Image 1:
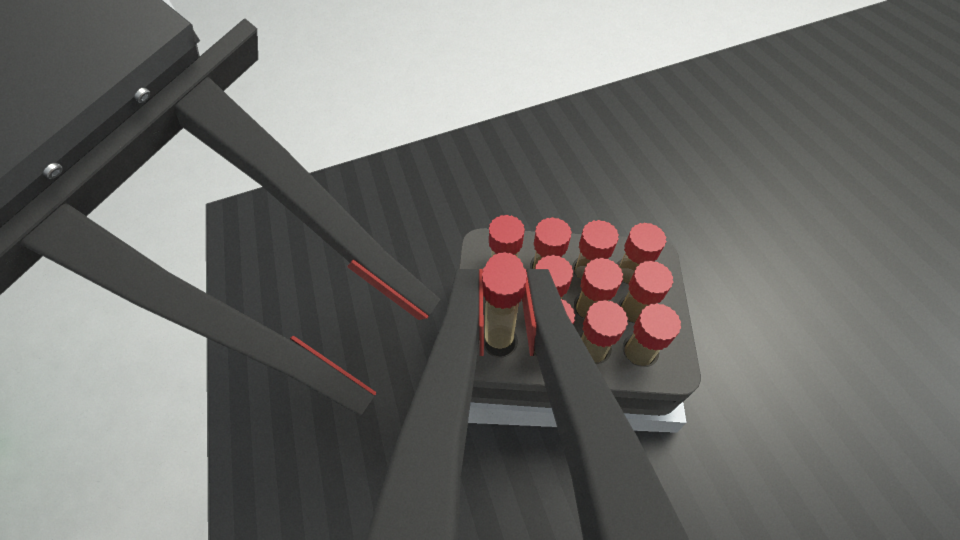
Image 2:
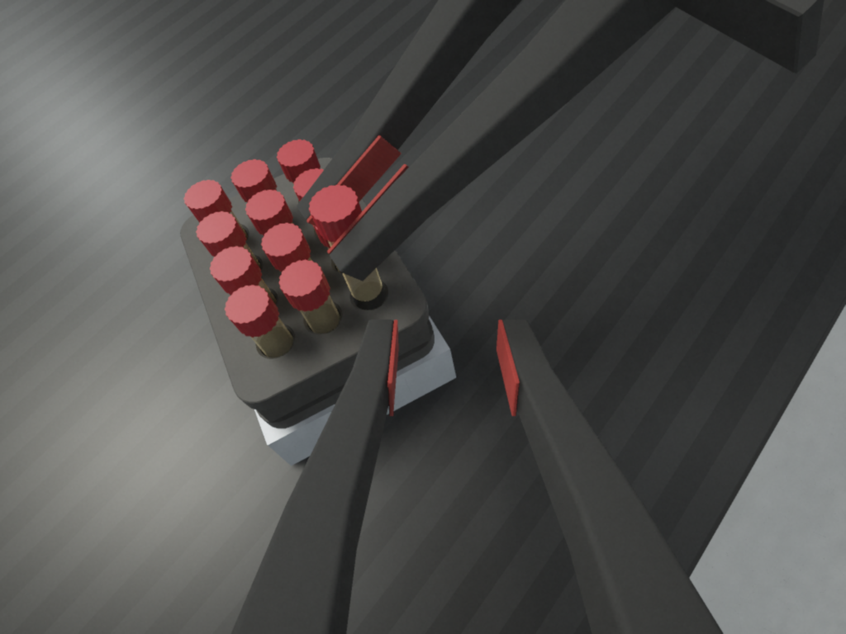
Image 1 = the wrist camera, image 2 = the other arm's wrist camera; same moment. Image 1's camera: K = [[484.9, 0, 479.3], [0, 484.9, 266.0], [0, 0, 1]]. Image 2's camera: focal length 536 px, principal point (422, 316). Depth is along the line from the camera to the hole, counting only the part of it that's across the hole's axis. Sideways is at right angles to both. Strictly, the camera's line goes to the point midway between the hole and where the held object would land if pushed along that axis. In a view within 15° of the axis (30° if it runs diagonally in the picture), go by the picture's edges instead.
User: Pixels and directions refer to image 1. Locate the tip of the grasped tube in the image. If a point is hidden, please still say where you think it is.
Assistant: (499, 336)
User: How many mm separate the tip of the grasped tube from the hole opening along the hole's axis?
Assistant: 4 mm
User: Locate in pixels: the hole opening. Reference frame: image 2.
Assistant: (369, 294)
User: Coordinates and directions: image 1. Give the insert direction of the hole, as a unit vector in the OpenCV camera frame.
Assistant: [0.00, 0.55, 0.84]
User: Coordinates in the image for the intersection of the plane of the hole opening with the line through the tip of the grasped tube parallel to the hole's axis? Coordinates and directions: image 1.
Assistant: (498, 340)
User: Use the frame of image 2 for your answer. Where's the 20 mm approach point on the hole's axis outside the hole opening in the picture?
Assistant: (357, 264)
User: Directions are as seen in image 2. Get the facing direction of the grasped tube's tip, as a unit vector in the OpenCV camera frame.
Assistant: [0.13, 0.51, 0.85]
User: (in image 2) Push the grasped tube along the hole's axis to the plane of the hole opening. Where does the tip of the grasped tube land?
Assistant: (369, 295)
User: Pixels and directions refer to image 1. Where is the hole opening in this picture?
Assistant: (500, 340)
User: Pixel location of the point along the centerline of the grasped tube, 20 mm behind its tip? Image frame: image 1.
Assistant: (501, 313)
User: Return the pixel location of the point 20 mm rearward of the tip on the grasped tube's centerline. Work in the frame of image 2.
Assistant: (354, 257)
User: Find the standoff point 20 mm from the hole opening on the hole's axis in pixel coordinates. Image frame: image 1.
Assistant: (501, 319)
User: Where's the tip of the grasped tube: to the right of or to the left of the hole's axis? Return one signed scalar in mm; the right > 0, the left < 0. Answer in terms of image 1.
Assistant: 0
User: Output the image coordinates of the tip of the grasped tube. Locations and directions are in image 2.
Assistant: (366, 289)
